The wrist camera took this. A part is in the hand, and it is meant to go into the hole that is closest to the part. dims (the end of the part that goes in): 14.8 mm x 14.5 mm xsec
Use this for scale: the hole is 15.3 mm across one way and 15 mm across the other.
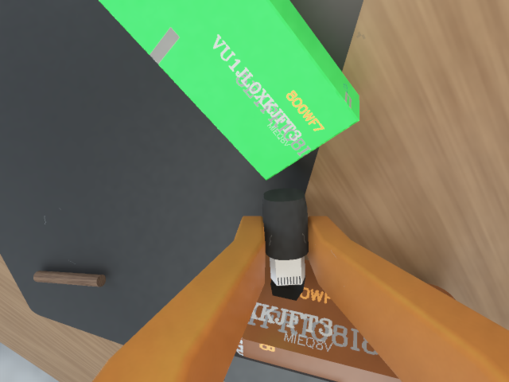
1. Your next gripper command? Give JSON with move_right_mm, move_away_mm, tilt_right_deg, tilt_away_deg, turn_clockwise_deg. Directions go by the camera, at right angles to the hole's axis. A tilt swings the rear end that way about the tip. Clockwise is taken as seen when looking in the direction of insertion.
{"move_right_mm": 0.1, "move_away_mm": 2.7, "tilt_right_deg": 7, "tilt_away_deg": -19, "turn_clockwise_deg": 15}
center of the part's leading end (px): [287, 275]
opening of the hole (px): [287, 284]
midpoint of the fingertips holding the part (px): [284, 235]
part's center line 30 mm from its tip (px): [284, 211]
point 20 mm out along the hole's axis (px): [290, 254]
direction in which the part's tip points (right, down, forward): [0.07, 0.96, 0.28]
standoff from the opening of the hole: 9.5 mm
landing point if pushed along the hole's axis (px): [286, 289]
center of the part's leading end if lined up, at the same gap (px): [288, 271]
